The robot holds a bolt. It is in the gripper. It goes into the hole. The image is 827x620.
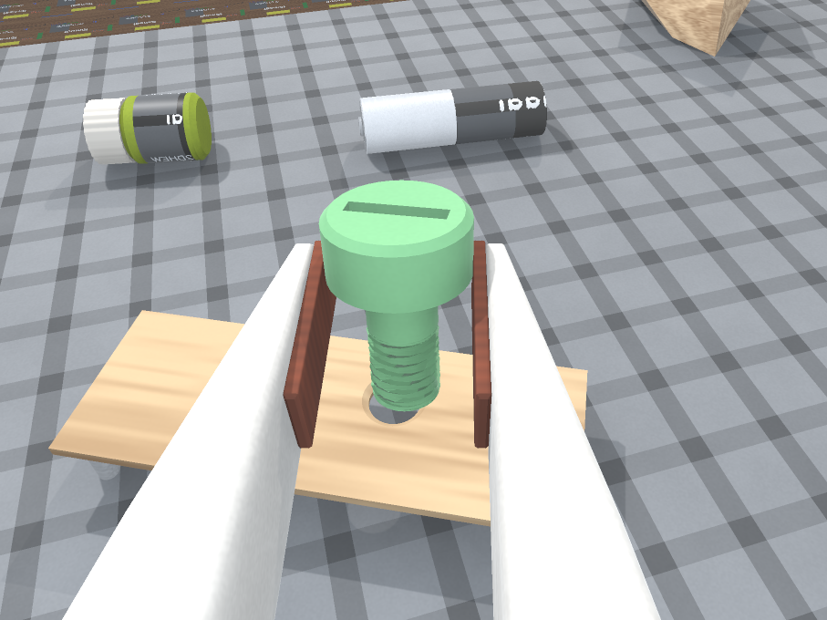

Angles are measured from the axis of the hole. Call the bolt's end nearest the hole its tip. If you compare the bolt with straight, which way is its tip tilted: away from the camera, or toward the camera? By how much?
Toward the camera, 11 degrees
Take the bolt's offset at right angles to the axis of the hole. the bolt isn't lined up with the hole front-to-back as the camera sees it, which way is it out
forward, toward the camera
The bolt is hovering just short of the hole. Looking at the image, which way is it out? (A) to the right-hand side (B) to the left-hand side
A
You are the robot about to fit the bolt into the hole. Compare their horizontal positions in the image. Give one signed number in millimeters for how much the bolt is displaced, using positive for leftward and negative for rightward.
-3 mm
